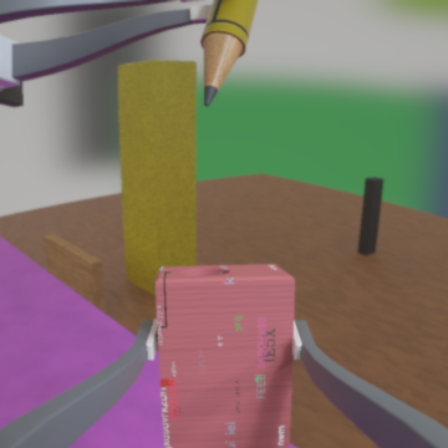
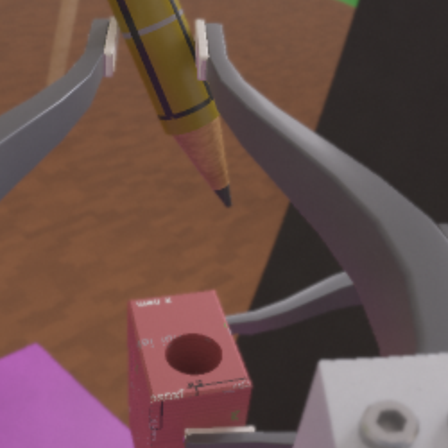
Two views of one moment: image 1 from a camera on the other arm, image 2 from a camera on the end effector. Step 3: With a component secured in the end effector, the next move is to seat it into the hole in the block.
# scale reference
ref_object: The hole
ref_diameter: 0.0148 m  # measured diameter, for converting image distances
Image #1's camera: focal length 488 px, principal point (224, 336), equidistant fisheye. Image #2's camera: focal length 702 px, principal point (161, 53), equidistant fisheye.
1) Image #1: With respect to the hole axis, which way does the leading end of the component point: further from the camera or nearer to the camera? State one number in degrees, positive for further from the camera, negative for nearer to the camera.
-22
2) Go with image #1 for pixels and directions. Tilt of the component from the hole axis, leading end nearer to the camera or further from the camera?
Nearer
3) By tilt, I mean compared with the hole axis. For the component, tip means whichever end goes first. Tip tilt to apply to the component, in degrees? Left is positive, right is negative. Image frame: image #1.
-13°
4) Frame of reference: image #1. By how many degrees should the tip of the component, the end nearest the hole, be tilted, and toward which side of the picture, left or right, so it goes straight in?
13° to the right
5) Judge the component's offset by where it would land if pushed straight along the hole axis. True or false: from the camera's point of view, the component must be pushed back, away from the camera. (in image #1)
True
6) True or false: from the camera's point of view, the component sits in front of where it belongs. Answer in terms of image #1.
True
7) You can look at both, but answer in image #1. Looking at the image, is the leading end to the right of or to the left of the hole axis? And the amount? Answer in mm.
Right, 1.4 mm
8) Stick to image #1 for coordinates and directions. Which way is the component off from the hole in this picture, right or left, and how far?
Right, 1.4 mm
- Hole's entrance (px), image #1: (204, 271)
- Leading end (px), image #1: (206, 105)
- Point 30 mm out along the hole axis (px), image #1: (202, 165)
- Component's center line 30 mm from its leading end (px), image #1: (228, 26)
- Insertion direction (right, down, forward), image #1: [0.01, 0.96, 0.28]
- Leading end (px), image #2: (229, 206)
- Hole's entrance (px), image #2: (193, 353)
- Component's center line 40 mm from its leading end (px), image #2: (160, 41)
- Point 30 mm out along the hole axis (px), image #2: (200, 267)
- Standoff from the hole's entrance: 46.1 mm
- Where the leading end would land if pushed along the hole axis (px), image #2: (215, 347)
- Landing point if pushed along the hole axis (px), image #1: (209, 275)
